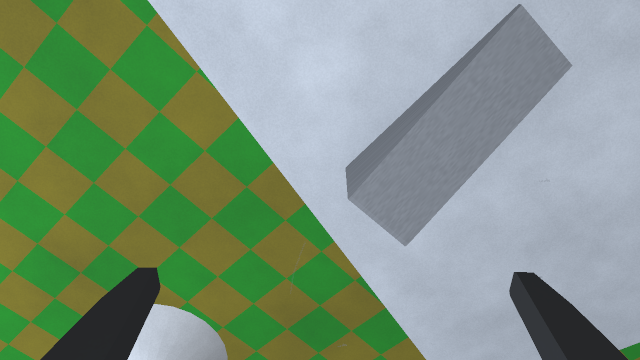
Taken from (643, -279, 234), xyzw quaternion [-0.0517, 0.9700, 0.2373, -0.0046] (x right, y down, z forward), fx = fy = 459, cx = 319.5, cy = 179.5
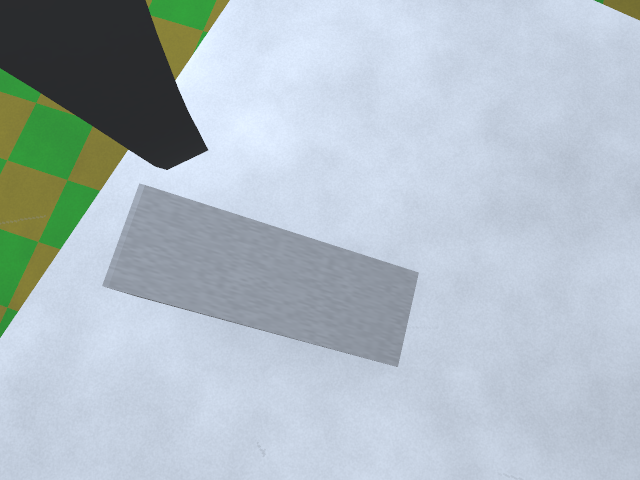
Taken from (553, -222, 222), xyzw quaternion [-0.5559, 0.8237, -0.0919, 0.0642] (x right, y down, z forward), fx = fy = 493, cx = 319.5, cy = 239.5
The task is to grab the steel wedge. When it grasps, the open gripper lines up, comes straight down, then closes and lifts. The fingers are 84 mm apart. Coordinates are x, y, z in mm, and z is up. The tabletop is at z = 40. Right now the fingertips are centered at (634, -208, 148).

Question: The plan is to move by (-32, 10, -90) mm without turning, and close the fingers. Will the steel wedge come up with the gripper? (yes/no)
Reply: no

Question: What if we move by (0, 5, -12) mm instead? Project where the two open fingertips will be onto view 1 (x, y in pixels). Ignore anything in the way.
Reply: (174, 263) and (488, 267)

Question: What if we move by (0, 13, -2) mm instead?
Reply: (164, 311) and (495, 315)

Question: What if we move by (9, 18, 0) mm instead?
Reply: (125, 329) and (453, 334)

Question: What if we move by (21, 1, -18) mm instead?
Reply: (101, 229) and (410, 233)

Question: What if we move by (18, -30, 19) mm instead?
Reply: (2, 200) and (498, 205)

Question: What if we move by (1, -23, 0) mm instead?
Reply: (147, 194) and (537, 198)
